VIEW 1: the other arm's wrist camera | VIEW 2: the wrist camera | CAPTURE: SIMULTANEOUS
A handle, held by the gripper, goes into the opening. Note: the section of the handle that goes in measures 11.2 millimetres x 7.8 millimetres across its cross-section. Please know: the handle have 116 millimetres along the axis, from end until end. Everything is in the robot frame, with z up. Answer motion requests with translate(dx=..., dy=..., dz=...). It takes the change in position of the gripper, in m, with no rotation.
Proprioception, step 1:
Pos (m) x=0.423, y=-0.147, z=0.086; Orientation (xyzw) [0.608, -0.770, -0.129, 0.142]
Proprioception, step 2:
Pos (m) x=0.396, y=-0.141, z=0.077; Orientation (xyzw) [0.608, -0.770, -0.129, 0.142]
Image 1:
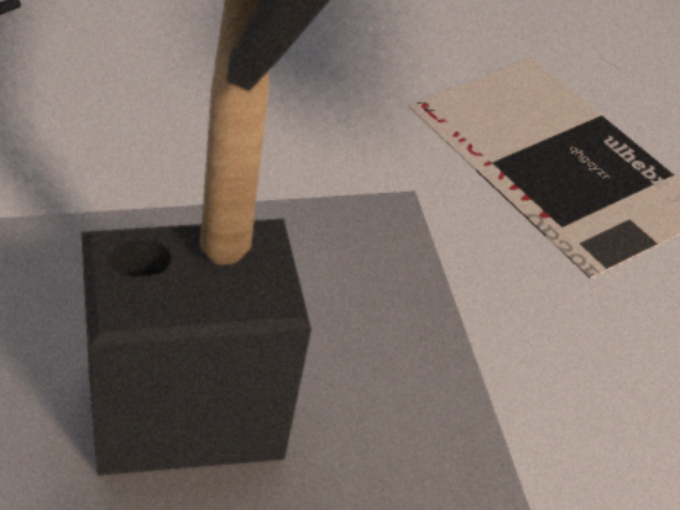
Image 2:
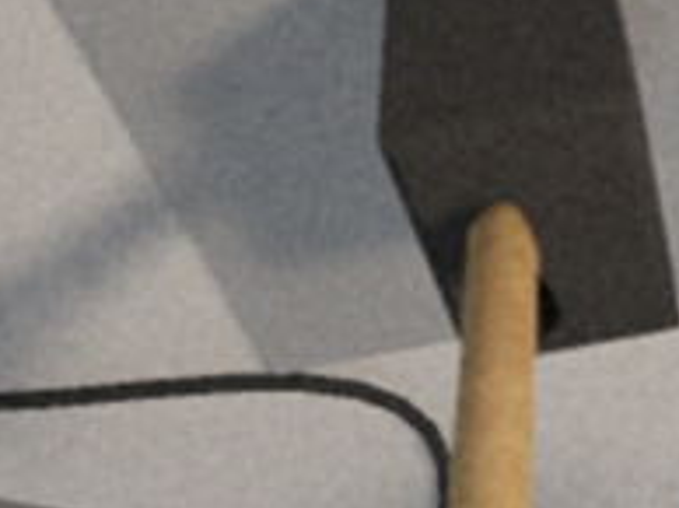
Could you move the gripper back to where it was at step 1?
translate(dx=0.027, dy=-0.006, dz=0.009)
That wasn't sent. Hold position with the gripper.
translate(dx=0.000, dy=0.000, dz=0.000)
